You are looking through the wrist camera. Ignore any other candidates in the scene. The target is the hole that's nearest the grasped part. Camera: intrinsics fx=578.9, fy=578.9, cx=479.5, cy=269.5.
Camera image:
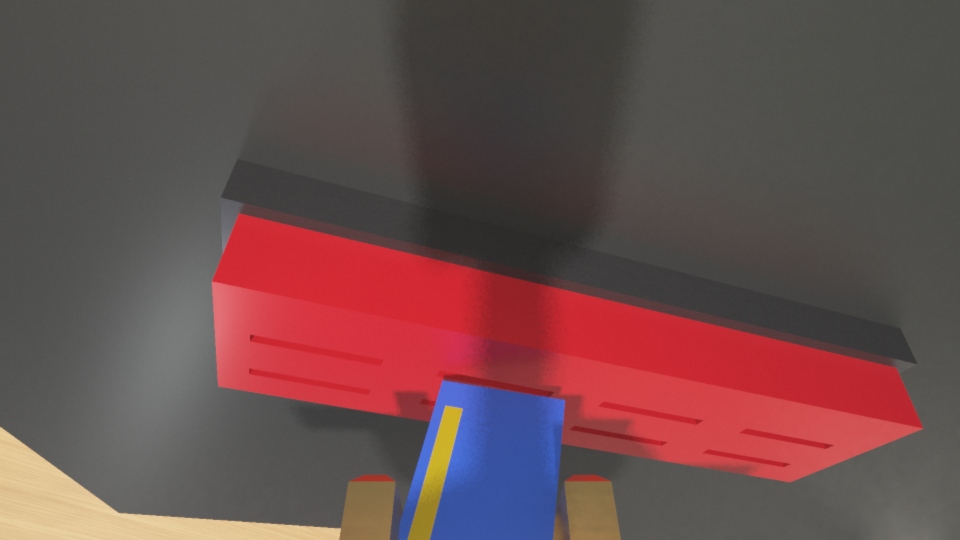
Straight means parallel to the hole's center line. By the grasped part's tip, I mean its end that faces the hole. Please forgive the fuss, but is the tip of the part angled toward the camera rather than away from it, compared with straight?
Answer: No
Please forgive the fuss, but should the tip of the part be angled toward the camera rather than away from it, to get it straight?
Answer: Yes
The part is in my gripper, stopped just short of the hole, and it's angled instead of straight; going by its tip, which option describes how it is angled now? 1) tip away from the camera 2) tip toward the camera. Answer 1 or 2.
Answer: 1
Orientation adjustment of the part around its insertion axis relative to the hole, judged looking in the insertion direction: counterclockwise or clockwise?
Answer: clockwise
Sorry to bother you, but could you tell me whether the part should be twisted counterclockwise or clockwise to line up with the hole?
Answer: Clockwise
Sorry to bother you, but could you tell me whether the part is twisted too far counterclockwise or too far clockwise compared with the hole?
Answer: Counterclockwise
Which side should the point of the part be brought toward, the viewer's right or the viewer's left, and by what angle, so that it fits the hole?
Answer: The viewer's left, 8°
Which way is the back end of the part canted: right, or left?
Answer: It's canted left.
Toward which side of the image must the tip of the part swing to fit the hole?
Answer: Left
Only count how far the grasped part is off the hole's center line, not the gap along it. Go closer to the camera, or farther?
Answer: Farther.
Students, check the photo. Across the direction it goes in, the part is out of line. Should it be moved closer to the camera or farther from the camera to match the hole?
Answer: Farther
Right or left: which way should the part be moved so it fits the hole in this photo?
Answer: left
